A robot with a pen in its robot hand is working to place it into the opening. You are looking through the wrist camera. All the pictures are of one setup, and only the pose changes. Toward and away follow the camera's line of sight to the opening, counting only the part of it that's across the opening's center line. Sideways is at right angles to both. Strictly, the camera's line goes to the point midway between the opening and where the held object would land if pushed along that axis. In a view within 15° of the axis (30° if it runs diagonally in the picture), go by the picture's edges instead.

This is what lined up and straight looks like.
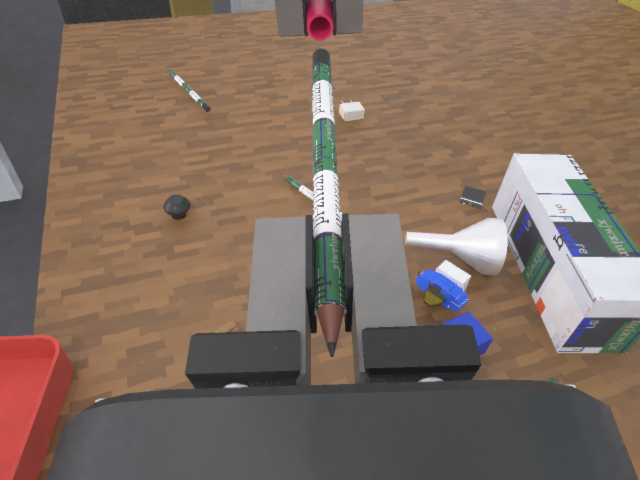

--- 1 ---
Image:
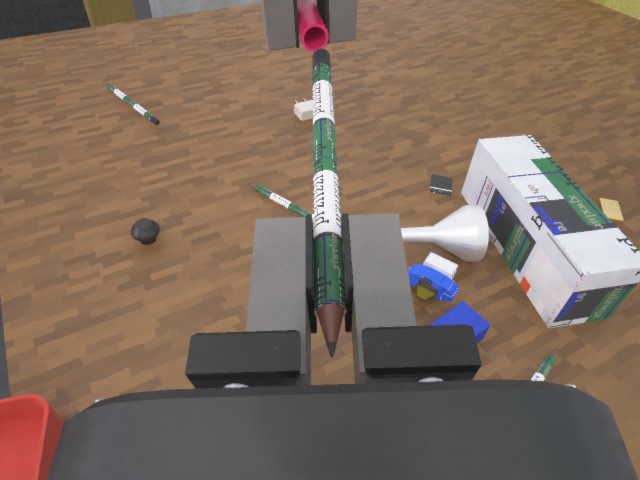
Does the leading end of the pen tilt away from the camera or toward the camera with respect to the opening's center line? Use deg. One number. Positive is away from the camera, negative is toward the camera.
+4
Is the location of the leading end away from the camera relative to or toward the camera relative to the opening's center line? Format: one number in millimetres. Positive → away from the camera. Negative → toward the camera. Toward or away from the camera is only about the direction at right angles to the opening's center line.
+1.3

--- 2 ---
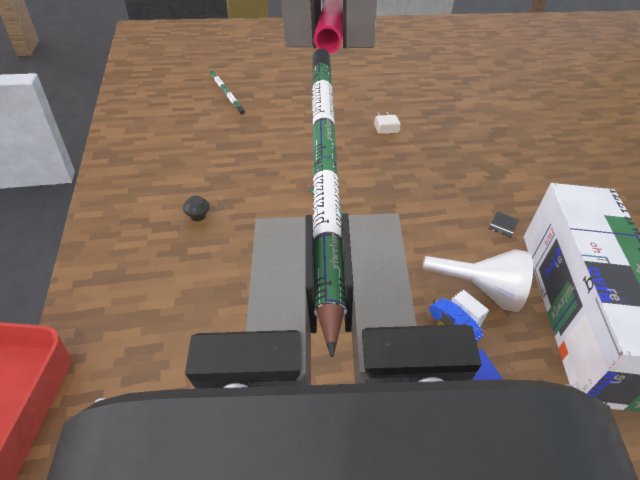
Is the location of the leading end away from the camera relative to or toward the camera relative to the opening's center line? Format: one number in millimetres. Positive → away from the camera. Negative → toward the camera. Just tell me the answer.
+2.2

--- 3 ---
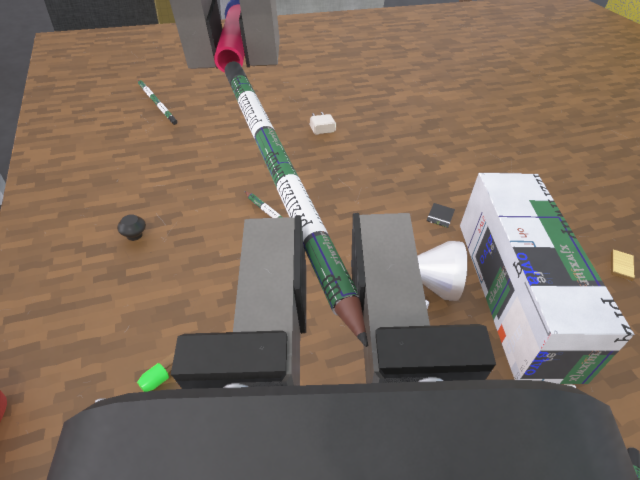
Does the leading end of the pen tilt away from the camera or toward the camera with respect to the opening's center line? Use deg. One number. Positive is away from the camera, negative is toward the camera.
+8
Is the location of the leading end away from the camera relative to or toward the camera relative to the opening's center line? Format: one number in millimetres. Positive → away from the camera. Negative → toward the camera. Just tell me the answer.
-1.7

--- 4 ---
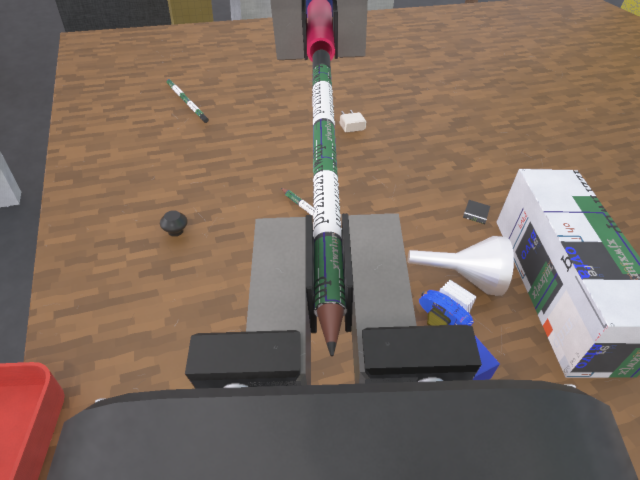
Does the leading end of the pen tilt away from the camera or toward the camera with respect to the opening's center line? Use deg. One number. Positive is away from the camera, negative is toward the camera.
0
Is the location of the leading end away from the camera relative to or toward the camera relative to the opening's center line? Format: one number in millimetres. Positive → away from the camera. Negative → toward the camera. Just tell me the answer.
-1.9

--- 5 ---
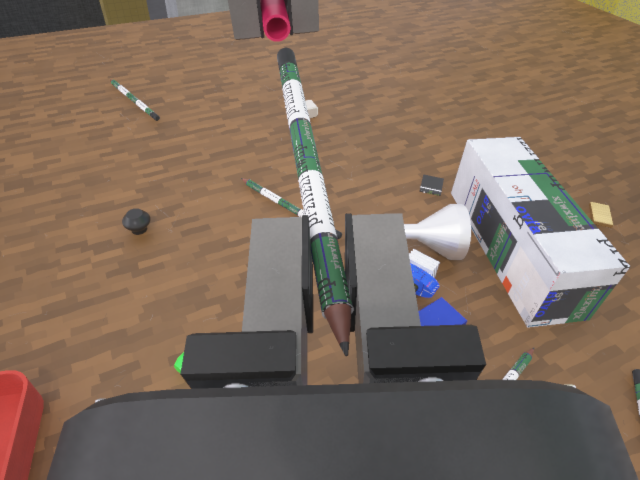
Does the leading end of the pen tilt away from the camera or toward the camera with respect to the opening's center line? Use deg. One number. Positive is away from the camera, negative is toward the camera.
0
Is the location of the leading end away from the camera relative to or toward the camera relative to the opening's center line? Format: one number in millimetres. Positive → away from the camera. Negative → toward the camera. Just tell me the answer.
0.0

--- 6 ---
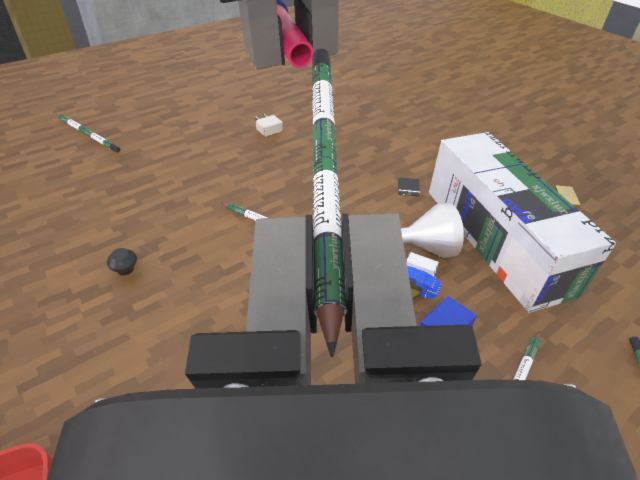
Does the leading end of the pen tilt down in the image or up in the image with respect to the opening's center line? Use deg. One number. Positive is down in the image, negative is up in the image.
-1
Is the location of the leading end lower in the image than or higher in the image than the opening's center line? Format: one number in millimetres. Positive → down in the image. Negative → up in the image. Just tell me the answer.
-6.1
